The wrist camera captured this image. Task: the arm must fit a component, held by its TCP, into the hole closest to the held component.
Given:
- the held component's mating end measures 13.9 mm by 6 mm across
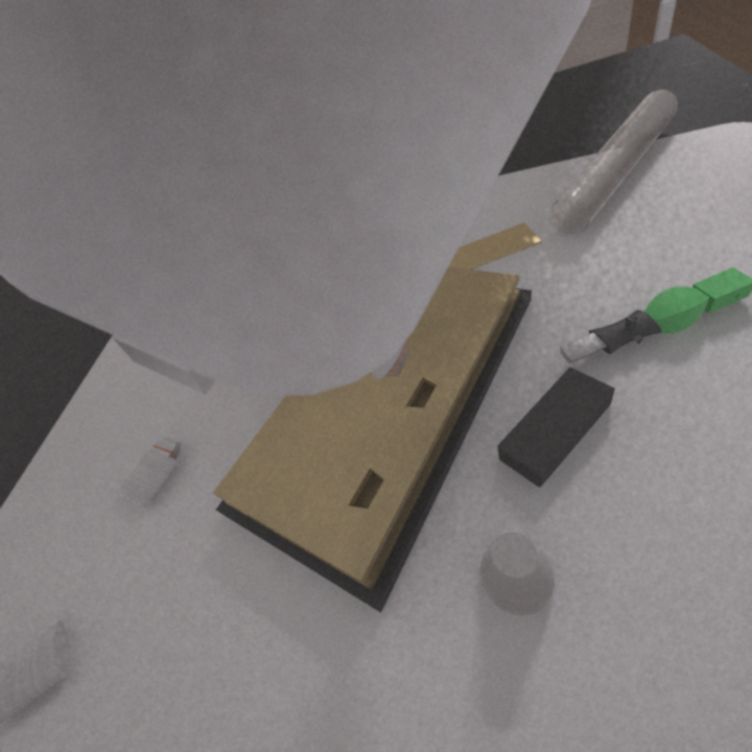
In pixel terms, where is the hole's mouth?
(422, 393)

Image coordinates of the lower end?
(397, 367)

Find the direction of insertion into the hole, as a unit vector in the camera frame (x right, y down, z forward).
[0.27, 0.61, 0.75]

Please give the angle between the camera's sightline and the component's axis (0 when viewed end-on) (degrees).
40°

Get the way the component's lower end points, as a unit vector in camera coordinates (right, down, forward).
[0.29, 0.55, 0.78]

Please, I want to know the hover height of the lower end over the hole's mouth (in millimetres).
28.2 mm

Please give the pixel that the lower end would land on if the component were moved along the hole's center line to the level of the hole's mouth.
(414, 412)

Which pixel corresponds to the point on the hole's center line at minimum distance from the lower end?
(406, 347)

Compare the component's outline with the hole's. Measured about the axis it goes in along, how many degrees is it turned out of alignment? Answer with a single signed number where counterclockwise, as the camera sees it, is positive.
+4 degrees

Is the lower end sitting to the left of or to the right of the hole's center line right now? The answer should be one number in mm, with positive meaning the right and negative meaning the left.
-5.3

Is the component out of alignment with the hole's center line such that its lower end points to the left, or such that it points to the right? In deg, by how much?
Right, 2°

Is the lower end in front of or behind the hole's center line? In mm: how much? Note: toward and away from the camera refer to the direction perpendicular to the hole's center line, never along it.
In front, 7.5 mm
